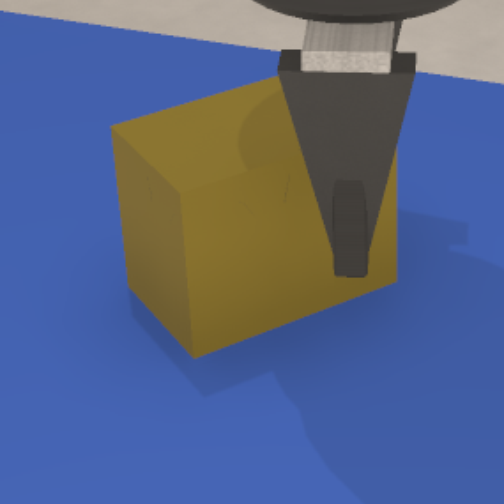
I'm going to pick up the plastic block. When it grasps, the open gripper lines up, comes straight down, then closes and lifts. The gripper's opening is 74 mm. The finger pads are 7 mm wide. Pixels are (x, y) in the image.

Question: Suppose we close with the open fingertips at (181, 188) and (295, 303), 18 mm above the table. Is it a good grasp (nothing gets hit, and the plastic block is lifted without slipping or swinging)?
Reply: Yes.
